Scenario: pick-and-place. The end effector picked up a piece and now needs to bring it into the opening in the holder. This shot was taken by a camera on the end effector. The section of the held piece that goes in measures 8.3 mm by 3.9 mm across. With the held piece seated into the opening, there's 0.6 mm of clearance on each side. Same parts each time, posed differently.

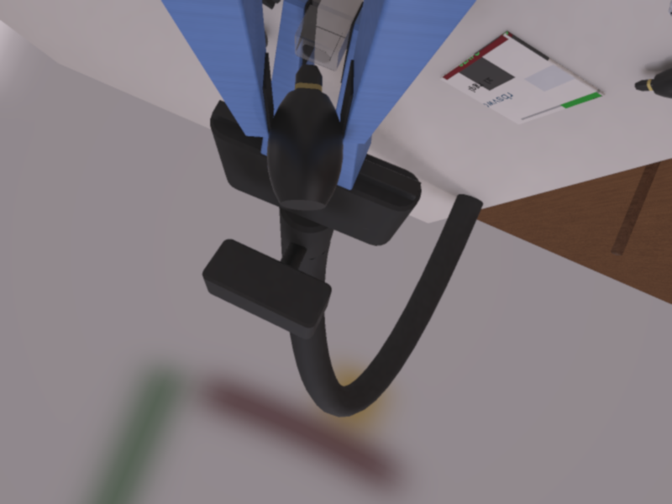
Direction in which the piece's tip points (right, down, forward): [0.03, -0.98, 0.19]

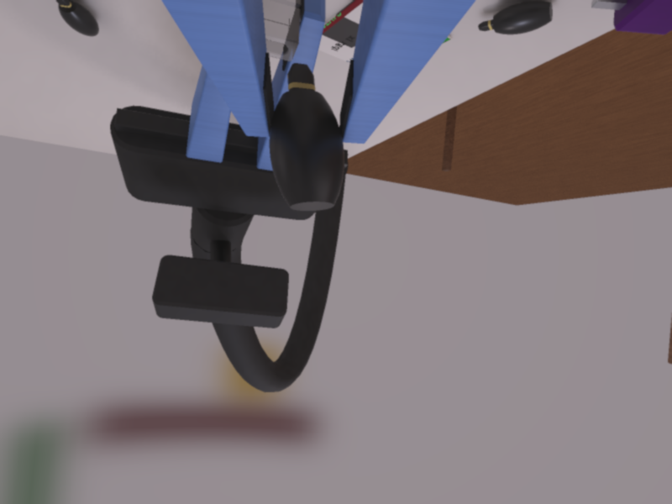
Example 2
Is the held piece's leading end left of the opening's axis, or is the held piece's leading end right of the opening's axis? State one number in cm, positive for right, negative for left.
+0.9
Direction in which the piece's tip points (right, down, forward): [-0.09, -0.98, 0.15]

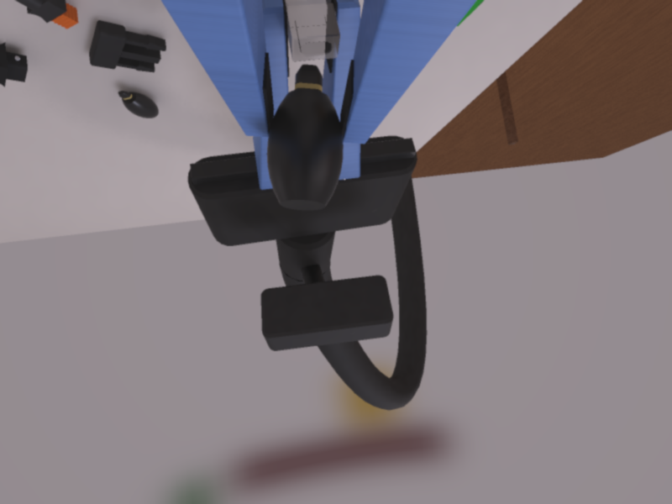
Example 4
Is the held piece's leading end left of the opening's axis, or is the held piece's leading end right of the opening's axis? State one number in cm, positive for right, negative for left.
-0.3
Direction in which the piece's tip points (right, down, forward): [0.03, -0.98, 0.19]

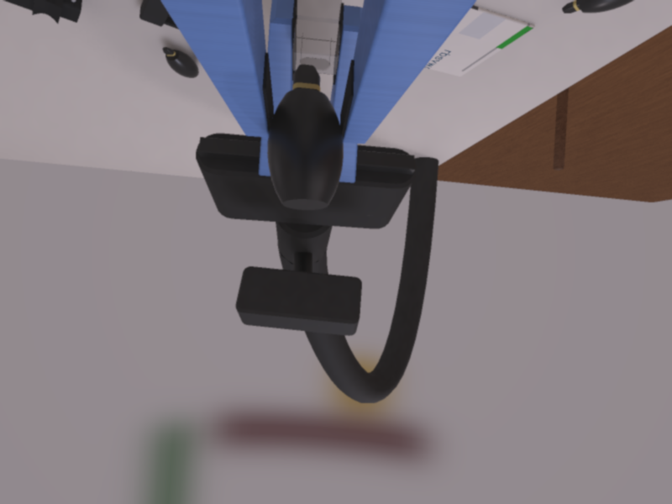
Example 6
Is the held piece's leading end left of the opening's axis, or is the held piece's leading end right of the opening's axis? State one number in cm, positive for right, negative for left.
-0.2
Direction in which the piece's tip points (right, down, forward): [0.00, -0.98, 0.21]

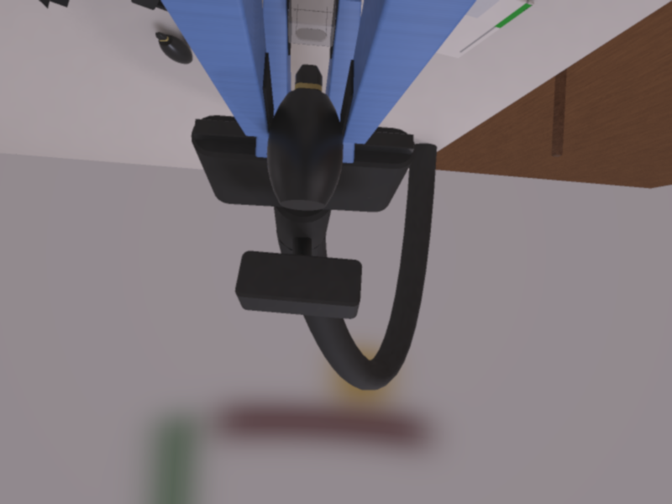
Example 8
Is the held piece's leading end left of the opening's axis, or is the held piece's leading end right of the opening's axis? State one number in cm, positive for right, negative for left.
0.0
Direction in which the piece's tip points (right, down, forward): [0.03, -0.98, 0.19]

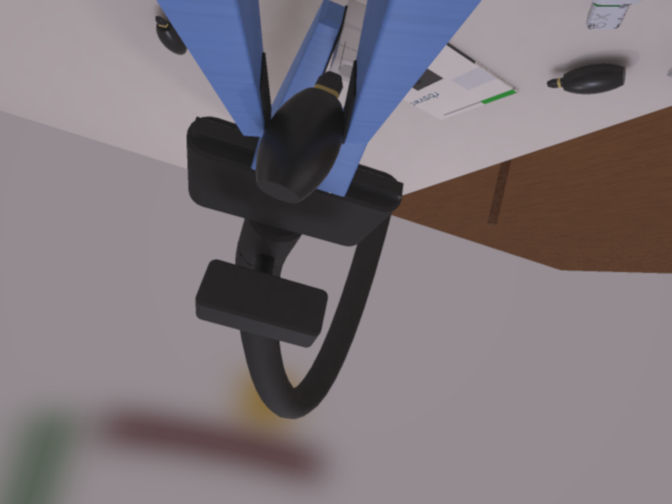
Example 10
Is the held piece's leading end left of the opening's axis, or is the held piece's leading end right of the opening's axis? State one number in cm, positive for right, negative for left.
-0.6
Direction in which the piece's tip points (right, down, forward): [0.35, -0.87, 0.33]

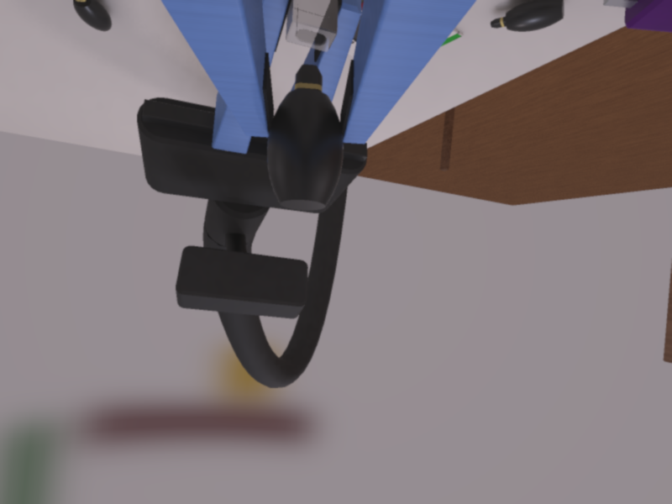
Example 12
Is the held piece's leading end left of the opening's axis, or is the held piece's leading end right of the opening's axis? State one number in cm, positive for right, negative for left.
0.0
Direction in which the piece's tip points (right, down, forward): [0.03, -0.98, 0.19]
